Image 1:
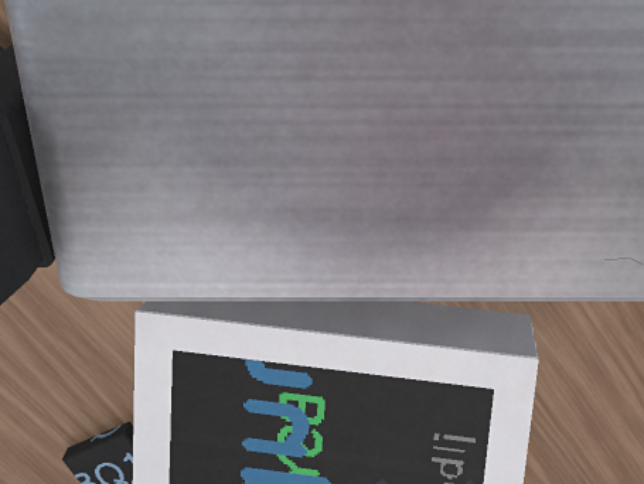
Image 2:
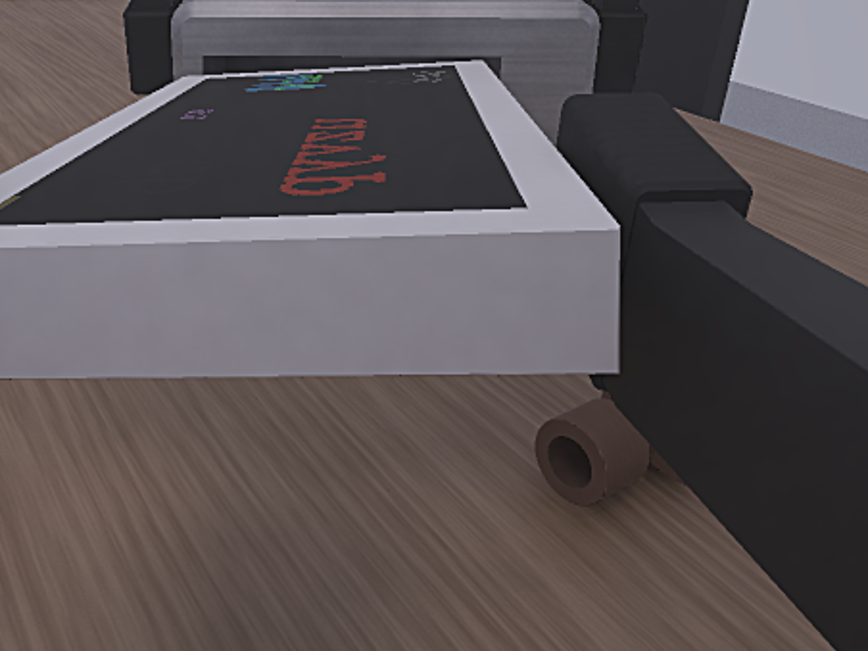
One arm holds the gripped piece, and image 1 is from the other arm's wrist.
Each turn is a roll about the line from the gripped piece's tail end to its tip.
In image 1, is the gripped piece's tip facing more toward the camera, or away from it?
toward
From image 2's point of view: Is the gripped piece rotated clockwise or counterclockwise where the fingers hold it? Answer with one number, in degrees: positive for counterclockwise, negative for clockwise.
3
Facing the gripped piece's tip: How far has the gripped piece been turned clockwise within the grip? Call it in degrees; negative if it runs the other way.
3
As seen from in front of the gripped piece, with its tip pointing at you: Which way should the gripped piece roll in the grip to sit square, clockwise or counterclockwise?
counterclockwise
